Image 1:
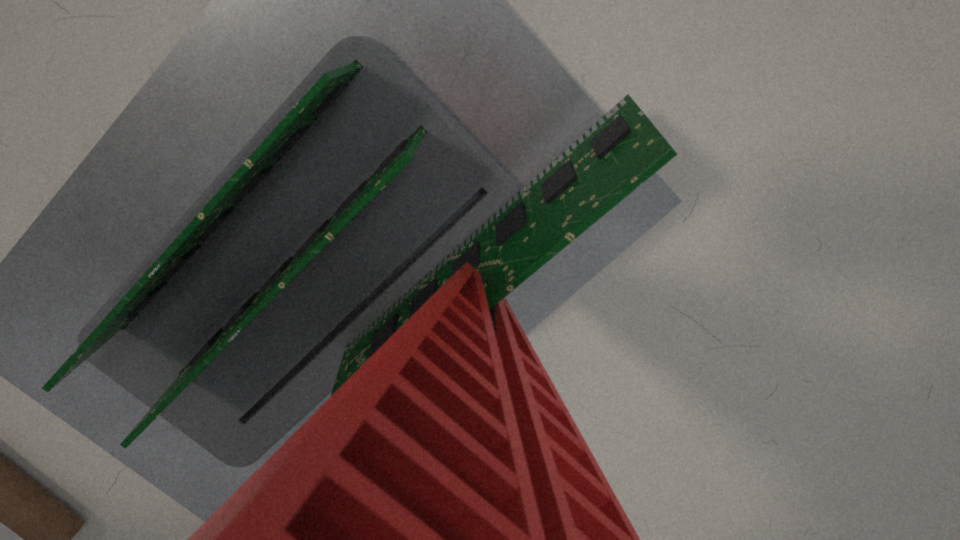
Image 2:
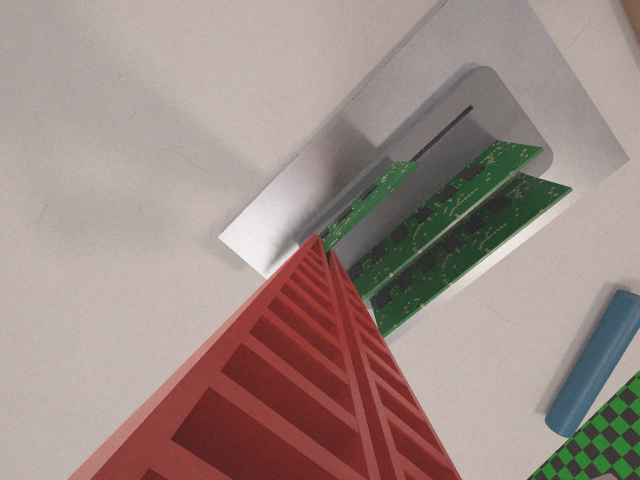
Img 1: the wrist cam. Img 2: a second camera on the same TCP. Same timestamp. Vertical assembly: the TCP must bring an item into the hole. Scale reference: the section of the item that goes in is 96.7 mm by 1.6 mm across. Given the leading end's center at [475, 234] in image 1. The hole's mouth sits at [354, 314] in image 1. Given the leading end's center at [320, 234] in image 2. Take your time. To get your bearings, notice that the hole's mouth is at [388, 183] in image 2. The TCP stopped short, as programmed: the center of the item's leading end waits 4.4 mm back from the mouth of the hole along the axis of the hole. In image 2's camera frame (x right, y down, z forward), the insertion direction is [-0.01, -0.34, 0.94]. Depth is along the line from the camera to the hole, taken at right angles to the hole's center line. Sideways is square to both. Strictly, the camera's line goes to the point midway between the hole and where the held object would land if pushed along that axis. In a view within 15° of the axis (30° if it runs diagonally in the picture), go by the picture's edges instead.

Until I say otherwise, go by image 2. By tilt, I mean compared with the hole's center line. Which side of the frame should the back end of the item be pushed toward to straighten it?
Left
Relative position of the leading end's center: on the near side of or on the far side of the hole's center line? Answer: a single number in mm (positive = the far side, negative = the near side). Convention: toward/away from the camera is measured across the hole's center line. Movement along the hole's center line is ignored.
+9.5
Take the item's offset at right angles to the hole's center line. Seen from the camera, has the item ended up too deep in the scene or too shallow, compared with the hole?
Too deep
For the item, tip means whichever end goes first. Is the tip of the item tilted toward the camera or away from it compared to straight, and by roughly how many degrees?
Away from the camera, 6.9°
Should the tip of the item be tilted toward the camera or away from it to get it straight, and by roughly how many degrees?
Toward the camera, 6.9°
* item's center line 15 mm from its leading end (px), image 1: [474, 262]
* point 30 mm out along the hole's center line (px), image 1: [330, 370]
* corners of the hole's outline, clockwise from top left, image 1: [242, 416], [476, 193], [481, 198], [248, 420]
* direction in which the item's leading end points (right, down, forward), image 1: [0.00, -0.48, 0.88]
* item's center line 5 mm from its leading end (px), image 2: [320, 236]
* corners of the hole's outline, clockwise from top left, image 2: [317, 245], [466, 108], [469, 111], [320, 248]
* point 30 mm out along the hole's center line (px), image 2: [403, 197]
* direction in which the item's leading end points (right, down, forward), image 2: [0.00, -0.22, 0.98]
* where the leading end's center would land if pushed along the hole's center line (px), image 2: [320, 231]
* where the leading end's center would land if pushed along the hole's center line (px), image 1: [475, 229]
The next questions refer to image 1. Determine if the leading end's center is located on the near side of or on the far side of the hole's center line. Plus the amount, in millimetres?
near side, 32.1 mm
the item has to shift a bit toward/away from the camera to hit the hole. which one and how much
away, 32.1 mm
